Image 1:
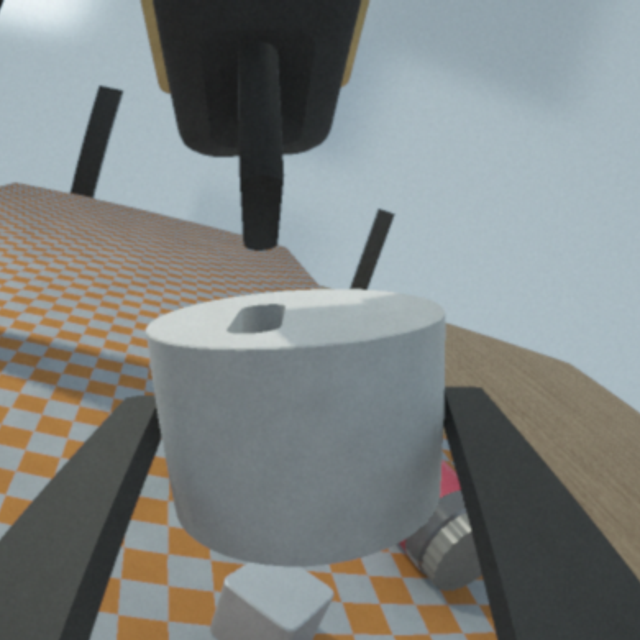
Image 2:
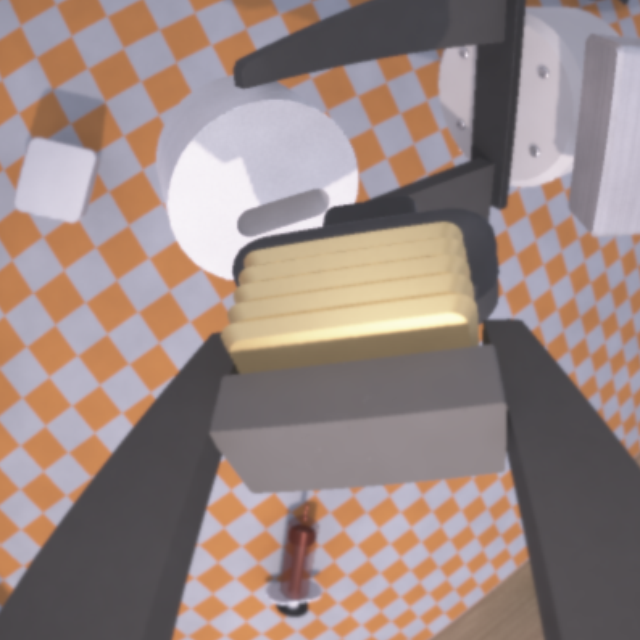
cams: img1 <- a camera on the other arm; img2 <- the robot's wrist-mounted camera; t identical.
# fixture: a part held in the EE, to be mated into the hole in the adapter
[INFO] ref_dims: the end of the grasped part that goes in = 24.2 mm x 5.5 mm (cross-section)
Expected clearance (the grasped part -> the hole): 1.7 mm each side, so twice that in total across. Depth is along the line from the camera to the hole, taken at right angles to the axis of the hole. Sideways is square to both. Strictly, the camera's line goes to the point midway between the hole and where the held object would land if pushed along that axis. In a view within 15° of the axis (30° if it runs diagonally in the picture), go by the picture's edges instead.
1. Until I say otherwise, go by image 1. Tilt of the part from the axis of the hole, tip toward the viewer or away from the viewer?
Toward
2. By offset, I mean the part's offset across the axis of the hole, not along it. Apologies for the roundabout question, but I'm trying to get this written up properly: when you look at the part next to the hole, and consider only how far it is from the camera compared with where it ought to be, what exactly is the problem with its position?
It's too close to the camera
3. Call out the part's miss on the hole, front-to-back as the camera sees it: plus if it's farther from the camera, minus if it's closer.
-18.9 mm
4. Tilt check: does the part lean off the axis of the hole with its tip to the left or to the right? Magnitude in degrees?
Left, 1°
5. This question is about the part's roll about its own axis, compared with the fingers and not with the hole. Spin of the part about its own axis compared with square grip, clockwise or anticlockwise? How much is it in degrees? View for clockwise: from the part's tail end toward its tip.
Anticlockwise, 7°
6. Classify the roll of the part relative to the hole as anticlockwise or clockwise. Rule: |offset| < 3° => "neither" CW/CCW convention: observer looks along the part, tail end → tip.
Anticlockwise
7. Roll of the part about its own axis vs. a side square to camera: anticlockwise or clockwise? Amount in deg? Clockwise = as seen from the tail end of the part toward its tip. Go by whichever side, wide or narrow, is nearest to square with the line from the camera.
Anticlockwise, 2°
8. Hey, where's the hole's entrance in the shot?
[258, 316]
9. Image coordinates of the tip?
[261, 218]
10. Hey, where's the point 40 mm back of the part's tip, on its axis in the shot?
[255, 19]
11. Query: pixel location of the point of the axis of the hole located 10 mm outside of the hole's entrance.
[254, 260]
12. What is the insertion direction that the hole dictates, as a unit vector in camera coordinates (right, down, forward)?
[0.05, 0.95, 0.32]
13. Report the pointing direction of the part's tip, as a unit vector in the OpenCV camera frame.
[0.08, 0.99, -0.14]
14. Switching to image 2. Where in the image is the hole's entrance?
[284, 212]
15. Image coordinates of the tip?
[370, 209]
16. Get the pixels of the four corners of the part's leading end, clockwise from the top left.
[325, 207], [411, 194], [414, 211], [329, 224]
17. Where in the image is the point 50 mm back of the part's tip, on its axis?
[365, 348]
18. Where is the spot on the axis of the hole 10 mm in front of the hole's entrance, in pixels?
[295, 228]
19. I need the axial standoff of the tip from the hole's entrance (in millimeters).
17.2 mm
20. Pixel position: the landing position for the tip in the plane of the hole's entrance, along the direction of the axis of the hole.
[344, 184]
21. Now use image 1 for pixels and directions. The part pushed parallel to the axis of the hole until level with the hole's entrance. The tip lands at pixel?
[269, 340]
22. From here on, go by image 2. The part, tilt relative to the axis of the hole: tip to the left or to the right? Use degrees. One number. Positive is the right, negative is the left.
24
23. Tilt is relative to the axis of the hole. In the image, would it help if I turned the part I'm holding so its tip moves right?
No
